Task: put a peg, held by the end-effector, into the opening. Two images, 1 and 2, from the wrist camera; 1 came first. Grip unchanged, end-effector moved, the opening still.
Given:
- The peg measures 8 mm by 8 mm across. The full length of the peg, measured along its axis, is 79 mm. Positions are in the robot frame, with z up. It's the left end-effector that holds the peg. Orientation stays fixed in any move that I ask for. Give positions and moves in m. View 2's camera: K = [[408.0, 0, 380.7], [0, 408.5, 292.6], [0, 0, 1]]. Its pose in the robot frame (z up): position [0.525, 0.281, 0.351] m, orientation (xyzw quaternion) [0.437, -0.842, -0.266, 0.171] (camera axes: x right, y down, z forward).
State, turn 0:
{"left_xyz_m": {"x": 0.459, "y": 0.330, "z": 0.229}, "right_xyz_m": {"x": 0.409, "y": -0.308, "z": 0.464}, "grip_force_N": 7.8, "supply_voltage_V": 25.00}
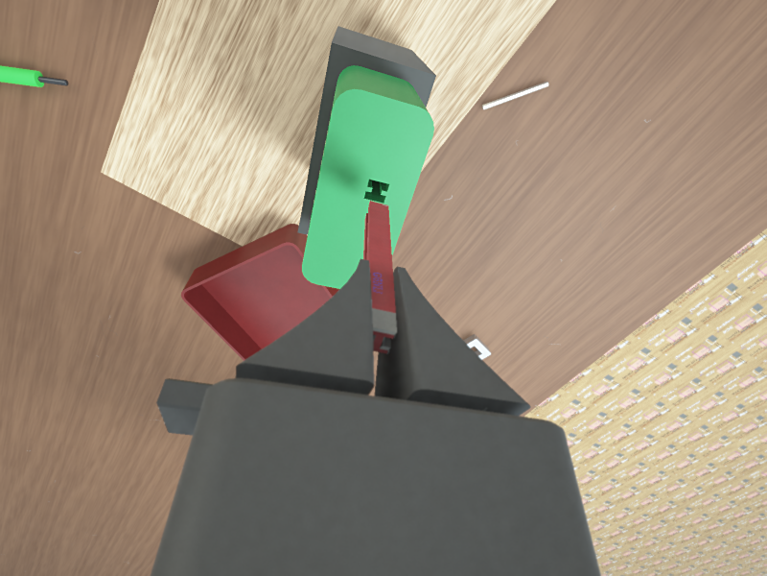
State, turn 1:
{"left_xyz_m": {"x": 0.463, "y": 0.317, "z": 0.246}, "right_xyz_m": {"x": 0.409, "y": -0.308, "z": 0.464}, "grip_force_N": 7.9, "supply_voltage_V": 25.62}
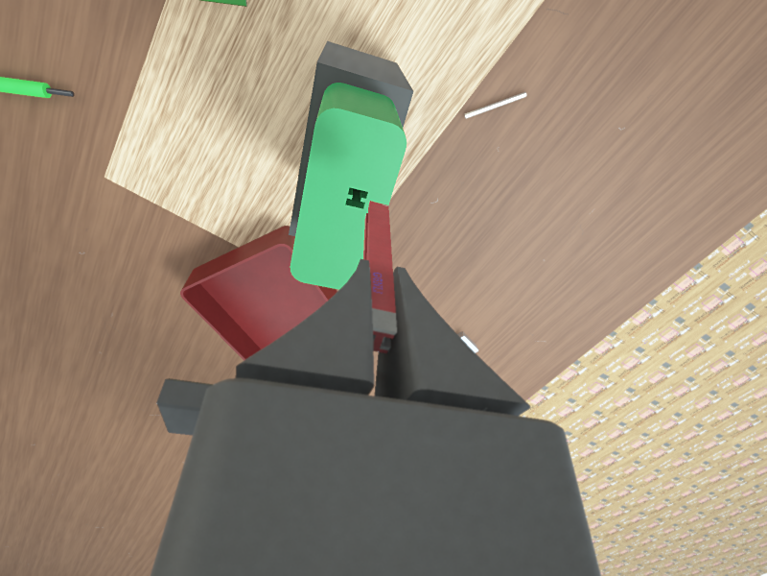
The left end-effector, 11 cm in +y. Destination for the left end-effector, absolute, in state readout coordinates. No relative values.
{"x": 0.463, "y": 0.427, "z": 0.246}
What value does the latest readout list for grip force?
7.9 N
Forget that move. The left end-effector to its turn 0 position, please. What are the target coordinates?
{"x": 0.459, "y": 0.330, "z": 0.229}
